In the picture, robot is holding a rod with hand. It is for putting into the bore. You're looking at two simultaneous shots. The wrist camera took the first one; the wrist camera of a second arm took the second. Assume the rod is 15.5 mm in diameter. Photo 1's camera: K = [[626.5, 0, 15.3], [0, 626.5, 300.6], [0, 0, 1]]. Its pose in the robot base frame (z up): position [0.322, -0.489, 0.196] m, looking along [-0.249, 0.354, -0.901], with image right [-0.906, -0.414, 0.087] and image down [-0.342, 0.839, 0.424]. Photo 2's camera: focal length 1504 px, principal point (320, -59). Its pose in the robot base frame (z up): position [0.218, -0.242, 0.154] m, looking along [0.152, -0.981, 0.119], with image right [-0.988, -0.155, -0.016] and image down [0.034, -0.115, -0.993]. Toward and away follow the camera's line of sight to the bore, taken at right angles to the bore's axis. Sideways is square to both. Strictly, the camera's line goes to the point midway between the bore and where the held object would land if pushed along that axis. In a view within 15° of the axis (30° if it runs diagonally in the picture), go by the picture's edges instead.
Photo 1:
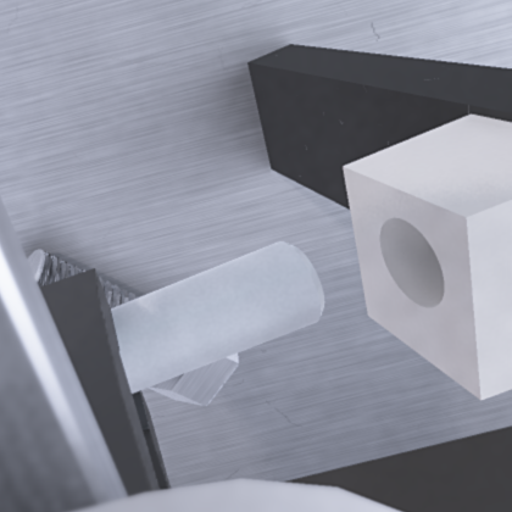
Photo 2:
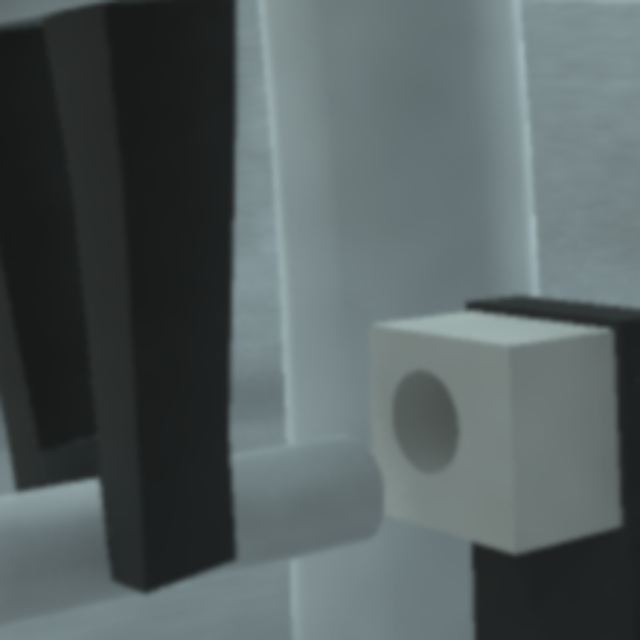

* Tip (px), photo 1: (304, 278)
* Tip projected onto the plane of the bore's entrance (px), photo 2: (427, 472)
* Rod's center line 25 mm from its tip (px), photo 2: (220, 515)
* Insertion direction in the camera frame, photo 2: [0.79, 0.06, 0.61]
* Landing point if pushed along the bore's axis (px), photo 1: (381, 248)
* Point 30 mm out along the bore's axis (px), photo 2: (269, 449)
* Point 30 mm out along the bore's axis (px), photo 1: (234, 331)
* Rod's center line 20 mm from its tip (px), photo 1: (196, 321)
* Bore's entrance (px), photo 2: (424, 421)
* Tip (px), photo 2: (359, 487)
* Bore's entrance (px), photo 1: (410, 262)
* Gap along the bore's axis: 14 mm
